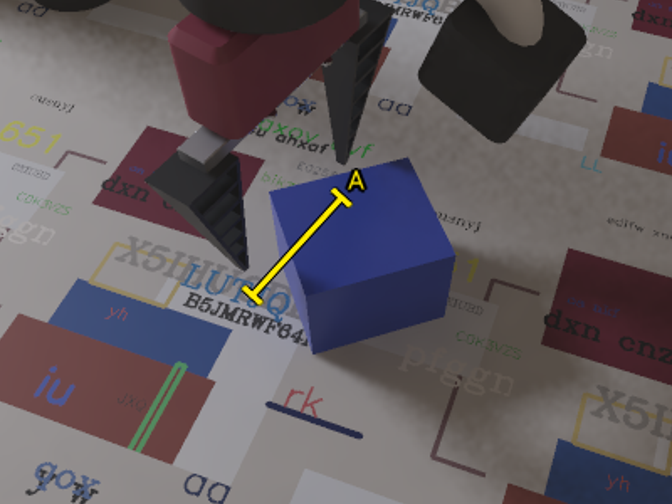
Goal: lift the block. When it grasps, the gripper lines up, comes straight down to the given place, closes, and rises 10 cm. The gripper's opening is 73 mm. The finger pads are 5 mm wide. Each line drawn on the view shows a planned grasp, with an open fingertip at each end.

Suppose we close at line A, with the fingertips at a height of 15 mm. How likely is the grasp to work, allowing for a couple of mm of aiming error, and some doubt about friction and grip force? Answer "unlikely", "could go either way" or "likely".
unlikely
